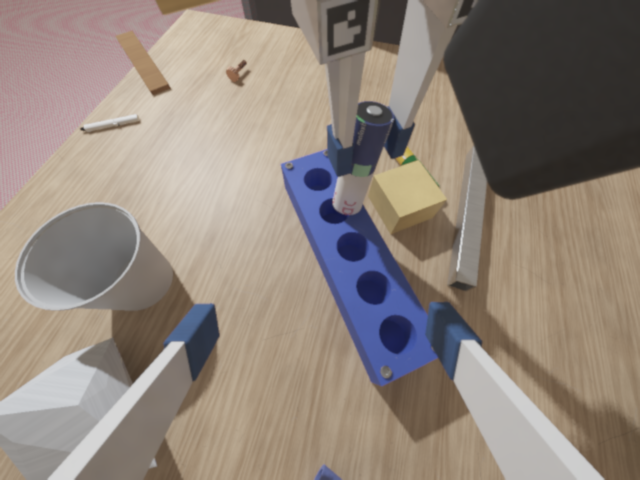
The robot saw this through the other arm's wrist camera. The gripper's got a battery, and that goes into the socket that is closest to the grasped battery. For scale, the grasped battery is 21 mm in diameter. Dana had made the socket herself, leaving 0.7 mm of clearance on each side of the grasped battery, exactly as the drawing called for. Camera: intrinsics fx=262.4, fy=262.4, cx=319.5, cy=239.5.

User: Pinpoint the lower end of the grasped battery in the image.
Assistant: (347, 203)
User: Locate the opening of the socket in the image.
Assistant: (334, 210)
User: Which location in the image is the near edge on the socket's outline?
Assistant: (332, 224)
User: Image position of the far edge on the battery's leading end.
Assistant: (348, 192)
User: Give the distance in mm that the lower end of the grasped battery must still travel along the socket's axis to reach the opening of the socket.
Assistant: 4.0 mm
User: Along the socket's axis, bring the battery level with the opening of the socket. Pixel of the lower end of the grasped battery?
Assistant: (346, 206)
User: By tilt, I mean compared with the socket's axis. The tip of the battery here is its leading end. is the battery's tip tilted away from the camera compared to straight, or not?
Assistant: no
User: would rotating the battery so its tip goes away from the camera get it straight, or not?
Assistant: yes
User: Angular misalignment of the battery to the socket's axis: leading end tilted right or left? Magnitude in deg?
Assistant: Left, 4 degrees
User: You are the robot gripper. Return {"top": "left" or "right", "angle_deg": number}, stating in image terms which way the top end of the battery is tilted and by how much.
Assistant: {"top": "right", "angle_deg": 4}
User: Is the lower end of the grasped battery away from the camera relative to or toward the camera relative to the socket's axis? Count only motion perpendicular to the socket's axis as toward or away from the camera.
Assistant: Away
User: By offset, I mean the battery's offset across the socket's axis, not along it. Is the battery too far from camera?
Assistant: Yes
